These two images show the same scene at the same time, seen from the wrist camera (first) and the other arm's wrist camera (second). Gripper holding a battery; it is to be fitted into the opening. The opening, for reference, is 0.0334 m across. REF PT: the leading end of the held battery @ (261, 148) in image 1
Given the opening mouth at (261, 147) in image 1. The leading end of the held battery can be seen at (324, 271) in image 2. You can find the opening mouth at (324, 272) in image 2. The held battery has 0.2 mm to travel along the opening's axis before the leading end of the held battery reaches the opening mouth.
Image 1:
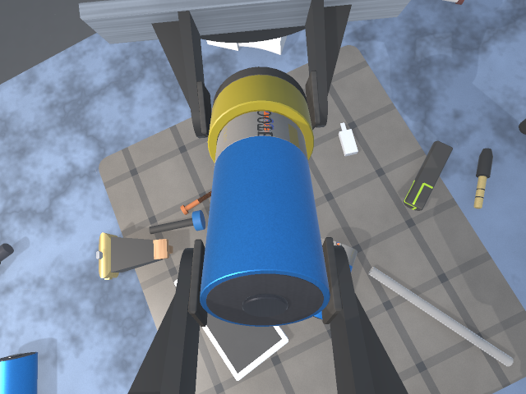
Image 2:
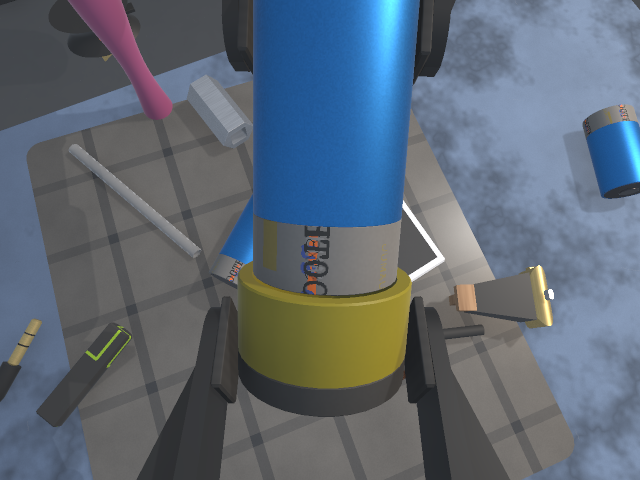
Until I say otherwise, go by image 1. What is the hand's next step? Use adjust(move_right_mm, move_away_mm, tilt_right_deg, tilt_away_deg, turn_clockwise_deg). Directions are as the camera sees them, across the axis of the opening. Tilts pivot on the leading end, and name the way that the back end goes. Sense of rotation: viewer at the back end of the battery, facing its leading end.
adjust(0.0, 0.0, 0, 0, 0)
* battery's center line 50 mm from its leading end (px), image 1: (264, 265)
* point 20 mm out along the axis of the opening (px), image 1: (262, 186)
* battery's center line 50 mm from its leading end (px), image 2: (334, 38)
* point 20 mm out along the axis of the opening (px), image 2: (328, 186)
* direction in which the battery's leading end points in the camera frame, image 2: [-0.04, 0.97, 0.22]
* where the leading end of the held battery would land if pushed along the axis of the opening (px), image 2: (324, 272)
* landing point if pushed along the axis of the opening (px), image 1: (261, 147)
